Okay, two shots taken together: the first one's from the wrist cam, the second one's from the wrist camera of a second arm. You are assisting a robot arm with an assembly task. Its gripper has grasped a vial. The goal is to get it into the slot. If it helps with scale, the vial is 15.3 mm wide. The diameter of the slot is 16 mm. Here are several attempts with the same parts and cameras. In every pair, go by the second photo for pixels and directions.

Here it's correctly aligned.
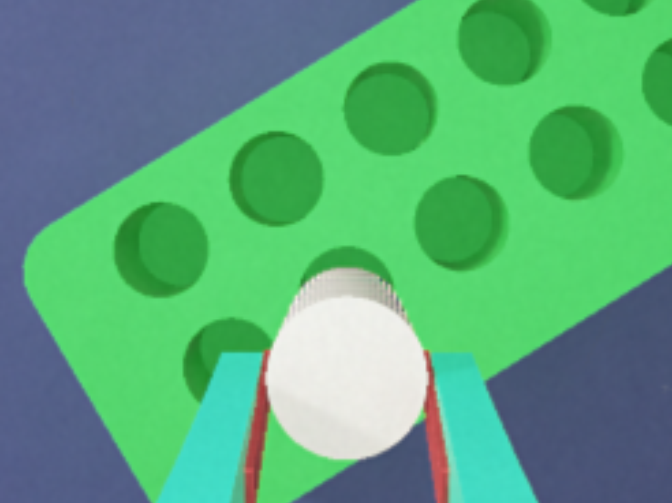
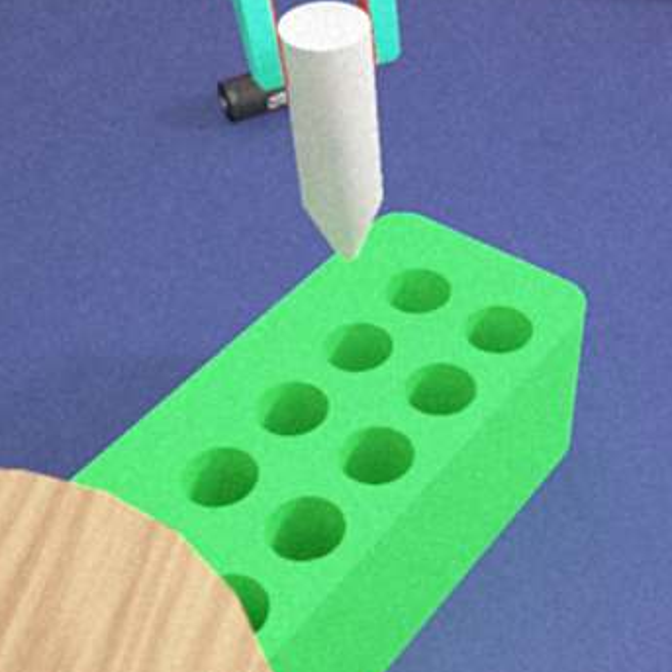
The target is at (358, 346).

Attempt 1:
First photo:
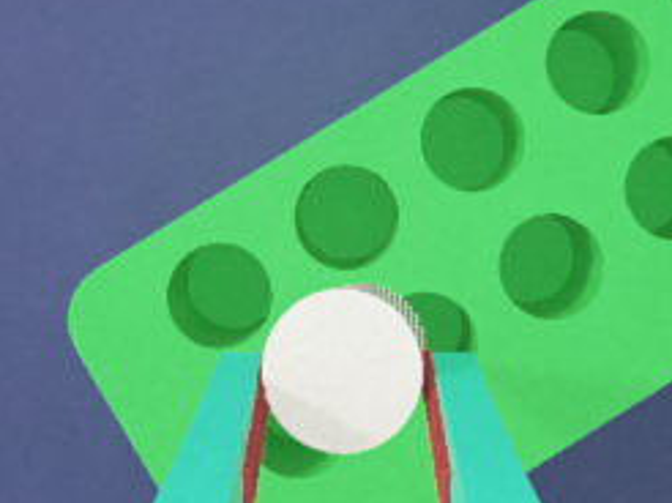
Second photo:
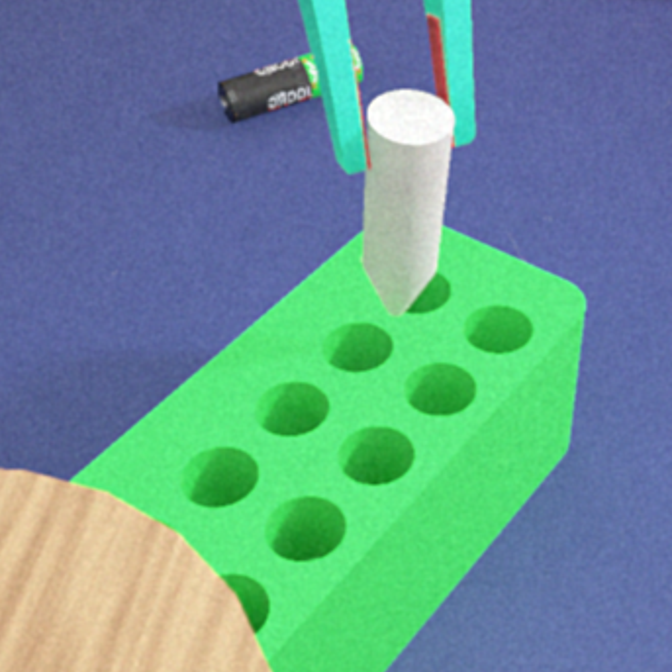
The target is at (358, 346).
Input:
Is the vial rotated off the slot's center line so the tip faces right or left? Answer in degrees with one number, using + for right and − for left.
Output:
-6
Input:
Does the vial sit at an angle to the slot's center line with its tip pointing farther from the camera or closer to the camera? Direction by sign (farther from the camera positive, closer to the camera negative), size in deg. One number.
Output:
3
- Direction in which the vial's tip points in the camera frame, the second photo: [-0.10, 0.58, 0.81]

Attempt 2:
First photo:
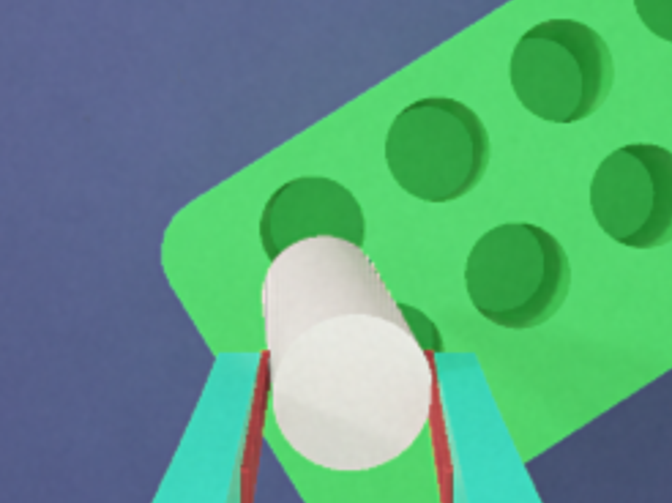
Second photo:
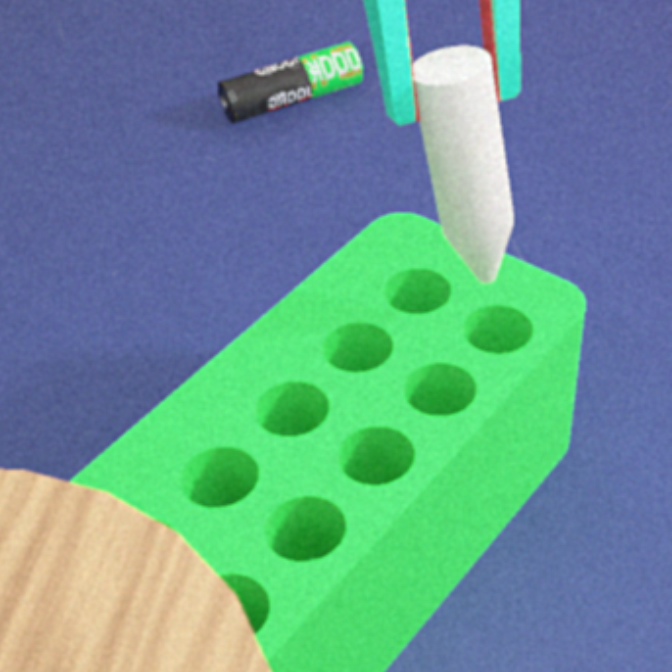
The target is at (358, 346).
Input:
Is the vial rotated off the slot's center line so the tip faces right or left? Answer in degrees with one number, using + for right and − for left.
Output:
9
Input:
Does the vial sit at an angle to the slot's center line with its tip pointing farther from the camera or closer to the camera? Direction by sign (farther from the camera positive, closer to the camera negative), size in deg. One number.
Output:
-7
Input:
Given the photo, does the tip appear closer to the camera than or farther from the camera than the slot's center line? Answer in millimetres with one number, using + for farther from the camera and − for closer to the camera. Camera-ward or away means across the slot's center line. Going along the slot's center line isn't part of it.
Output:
8.8
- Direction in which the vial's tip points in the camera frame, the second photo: [0.17, 0.69, 0.70]

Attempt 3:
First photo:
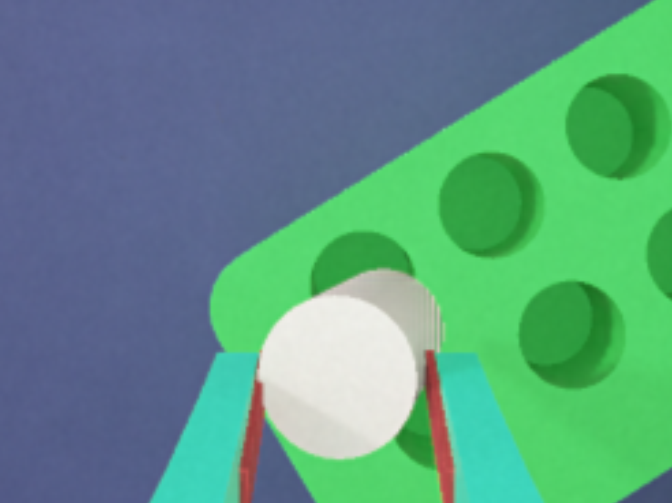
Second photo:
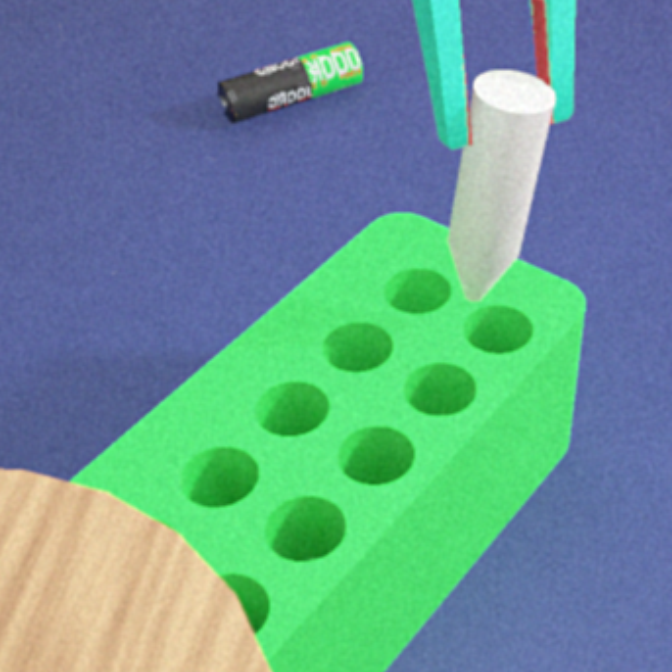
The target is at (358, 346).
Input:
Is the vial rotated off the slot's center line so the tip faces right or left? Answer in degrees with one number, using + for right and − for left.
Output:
-9
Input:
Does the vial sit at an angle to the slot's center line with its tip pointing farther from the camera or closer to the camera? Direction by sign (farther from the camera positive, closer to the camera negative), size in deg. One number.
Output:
-3
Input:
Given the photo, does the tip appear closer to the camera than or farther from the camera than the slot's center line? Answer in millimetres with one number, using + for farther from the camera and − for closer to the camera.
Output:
5.8
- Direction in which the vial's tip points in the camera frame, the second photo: [-0.15, 0.66, 0.74]

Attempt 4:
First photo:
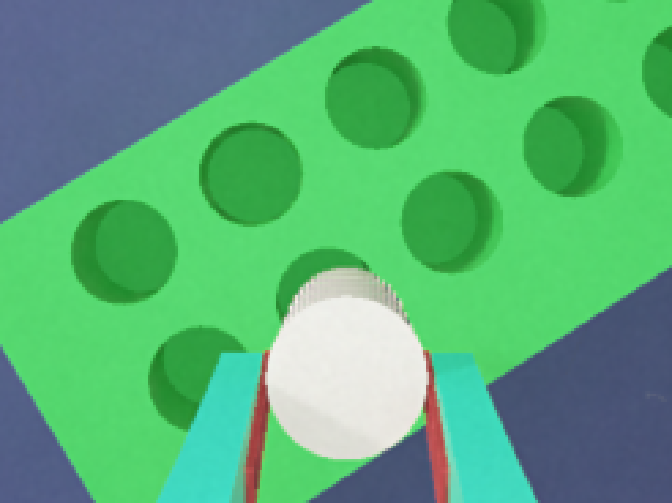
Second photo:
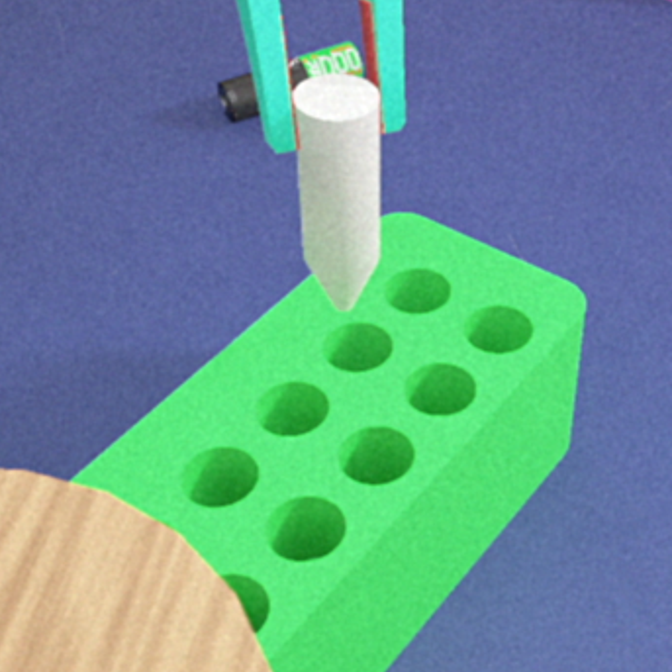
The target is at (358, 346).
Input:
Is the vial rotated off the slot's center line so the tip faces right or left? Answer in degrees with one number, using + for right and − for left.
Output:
-4
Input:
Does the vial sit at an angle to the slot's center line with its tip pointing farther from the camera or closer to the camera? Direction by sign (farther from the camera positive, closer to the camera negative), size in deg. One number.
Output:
-1
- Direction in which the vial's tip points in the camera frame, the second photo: [-0.05, 0.64, 0.77]
